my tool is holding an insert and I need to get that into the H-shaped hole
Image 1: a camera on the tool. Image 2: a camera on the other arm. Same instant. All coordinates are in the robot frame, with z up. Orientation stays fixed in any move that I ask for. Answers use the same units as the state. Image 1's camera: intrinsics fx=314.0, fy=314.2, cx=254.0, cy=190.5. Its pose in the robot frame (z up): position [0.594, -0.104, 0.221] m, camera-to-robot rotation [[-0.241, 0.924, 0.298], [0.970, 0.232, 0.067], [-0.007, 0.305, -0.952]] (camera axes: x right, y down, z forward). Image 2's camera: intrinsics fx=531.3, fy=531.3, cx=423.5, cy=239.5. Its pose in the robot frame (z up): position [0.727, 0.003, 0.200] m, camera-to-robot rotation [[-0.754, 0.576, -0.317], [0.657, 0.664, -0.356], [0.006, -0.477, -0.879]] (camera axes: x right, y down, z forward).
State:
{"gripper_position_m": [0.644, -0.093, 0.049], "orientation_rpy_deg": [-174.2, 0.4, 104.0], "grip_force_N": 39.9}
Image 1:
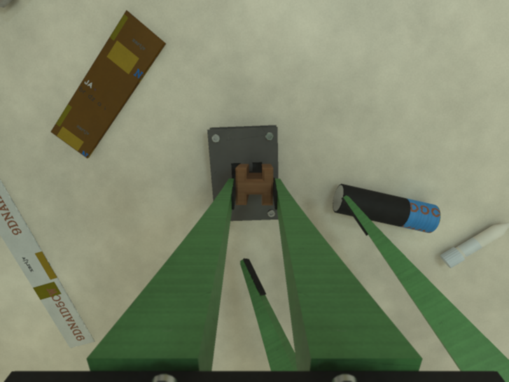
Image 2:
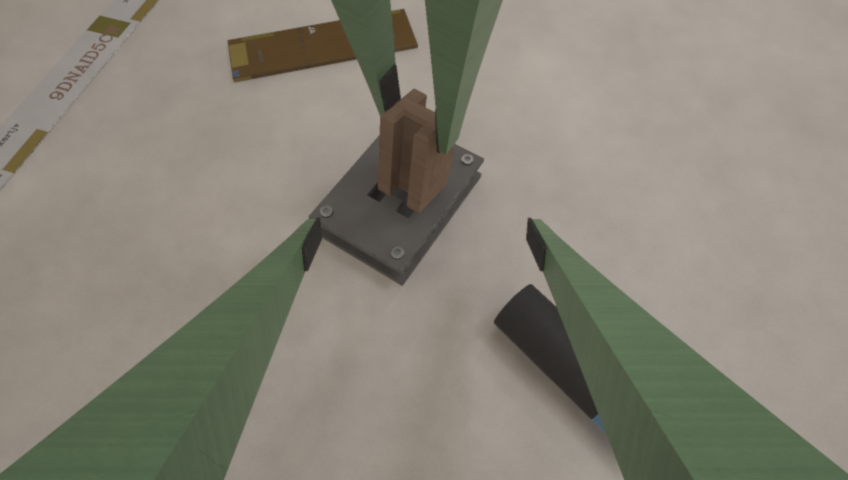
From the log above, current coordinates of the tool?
[0.644, -0.093, 0.049]

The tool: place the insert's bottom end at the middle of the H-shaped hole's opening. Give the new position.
[0.646, -0.098, 0.044]
